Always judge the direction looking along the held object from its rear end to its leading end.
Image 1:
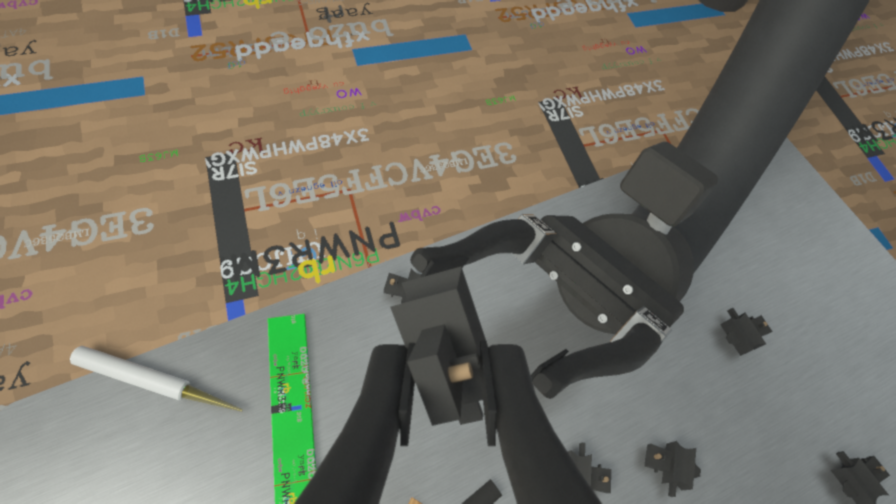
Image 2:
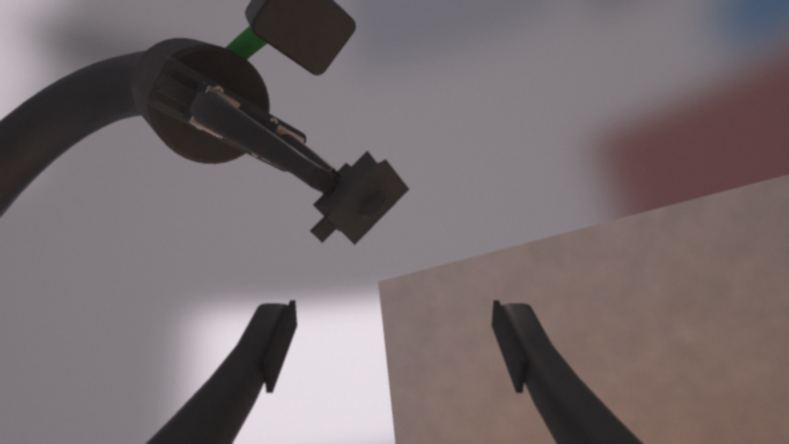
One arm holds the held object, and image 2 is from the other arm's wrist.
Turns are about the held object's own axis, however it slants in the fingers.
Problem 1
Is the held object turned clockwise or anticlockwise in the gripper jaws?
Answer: anticlockwise
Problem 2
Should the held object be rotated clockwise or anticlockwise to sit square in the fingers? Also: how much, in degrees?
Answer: 18 degrees clockwise
